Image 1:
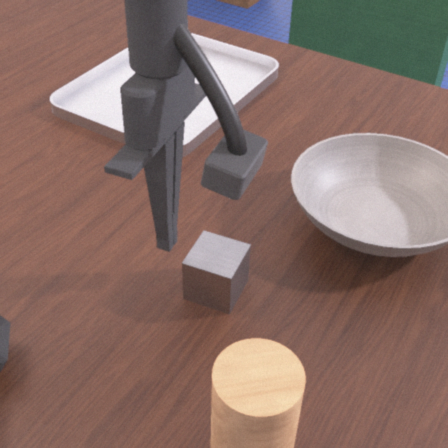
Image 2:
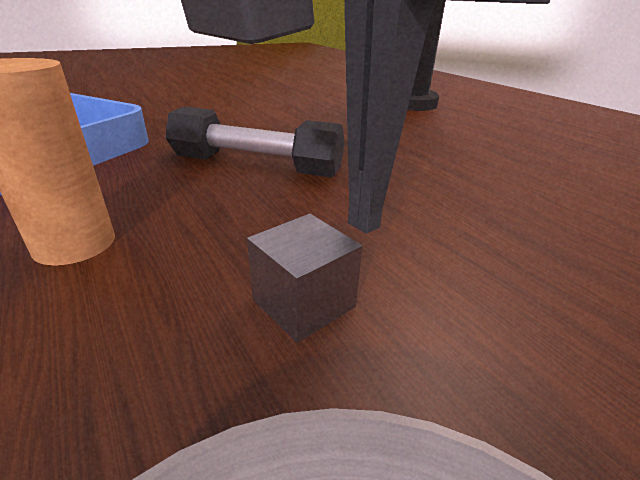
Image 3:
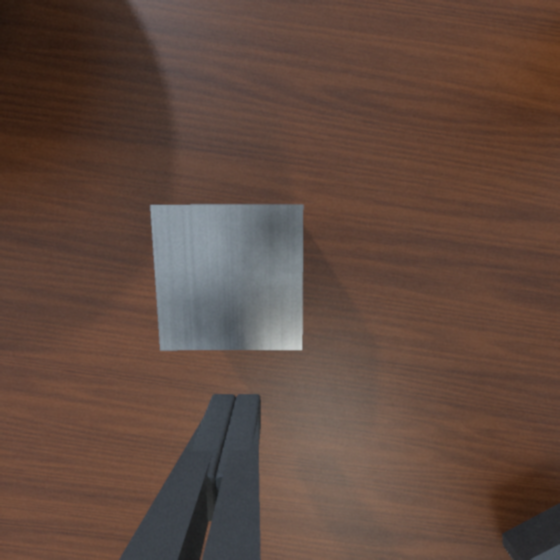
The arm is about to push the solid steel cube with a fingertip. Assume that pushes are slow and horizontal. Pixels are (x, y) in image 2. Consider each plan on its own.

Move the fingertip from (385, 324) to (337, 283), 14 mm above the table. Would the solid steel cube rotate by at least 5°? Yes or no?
Yes

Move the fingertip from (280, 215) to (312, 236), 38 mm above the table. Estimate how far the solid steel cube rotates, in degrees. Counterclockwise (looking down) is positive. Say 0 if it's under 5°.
-19

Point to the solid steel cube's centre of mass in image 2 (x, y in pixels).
(304, 274)

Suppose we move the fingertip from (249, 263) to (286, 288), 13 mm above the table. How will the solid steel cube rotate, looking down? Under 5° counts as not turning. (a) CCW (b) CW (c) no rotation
a

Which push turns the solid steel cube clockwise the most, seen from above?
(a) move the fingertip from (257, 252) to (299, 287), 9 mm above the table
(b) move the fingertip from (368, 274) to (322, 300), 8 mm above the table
(b)

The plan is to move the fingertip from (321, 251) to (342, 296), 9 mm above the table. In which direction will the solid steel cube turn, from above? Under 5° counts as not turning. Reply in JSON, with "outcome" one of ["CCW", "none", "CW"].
{"outcome": "CW"}
